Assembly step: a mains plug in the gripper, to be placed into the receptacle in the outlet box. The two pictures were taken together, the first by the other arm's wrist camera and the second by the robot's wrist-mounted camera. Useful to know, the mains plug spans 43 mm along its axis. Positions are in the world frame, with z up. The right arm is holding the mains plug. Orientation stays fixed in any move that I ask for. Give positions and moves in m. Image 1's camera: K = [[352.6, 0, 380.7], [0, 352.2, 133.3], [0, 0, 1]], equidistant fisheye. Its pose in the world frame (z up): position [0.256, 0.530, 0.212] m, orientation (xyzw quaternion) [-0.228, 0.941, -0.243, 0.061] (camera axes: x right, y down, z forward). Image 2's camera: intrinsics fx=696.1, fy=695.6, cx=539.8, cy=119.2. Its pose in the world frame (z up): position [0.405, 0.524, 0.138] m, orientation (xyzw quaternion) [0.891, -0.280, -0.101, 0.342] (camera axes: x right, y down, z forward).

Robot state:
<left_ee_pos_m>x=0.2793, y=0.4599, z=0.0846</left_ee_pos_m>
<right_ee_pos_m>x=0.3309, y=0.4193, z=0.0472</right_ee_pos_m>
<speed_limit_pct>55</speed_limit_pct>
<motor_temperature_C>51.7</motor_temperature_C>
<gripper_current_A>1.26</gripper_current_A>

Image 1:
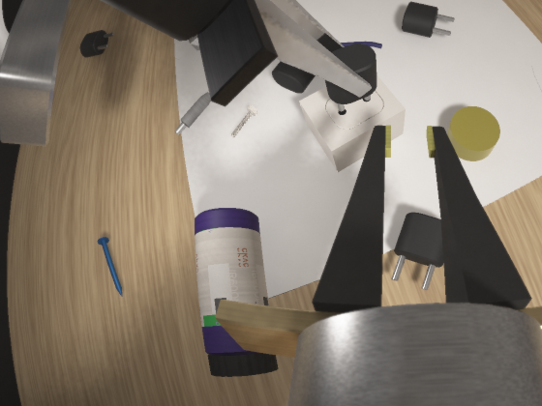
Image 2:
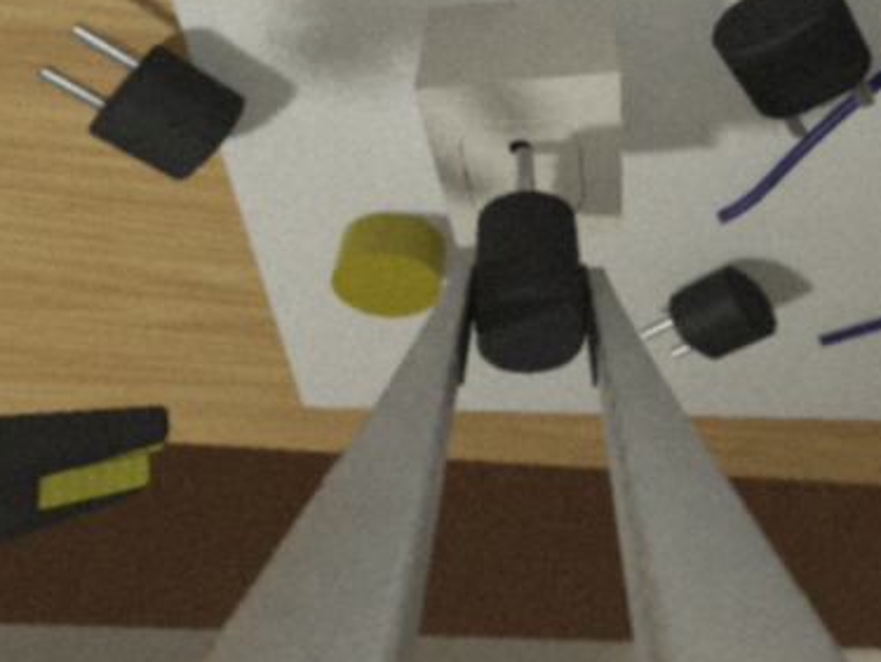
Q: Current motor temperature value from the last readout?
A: 51.7 C
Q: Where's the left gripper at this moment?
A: x=0.2793, y=0.4599, z=0.0846
